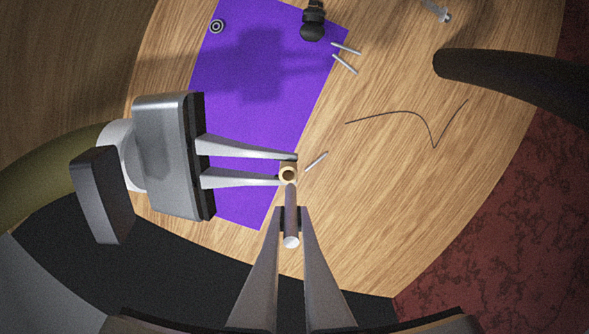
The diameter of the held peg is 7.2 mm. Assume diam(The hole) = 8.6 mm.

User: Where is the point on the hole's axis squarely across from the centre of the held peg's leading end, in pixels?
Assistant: [288, 179]

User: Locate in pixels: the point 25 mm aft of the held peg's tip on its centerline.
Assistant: [290, 206]

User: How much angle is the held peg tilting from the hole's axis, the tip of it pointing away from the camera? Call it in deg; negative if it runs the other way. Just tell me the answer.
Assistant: 0

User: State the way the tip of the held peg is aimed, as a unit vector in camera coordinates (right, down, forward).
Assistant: [-0.03, -0.39, 0.92]

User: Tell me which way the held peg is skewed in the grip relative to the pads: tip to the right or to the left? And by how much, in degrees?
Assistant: 0°

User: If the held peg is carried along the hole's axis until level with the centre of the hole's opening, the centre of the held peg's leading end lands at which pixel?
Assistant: [290, 180]

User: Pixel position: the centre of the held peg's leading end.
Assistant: [290, 185]

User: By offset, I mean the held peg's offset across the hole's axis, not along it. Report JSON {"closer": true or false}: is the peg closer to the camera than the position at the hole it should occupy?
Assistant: {"closer": false}

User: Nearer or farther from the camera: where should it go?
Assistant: nearer

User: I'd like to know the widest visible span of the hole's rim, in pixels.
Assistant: 13 px

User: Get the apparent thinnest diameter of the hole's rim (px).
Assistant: 11 px
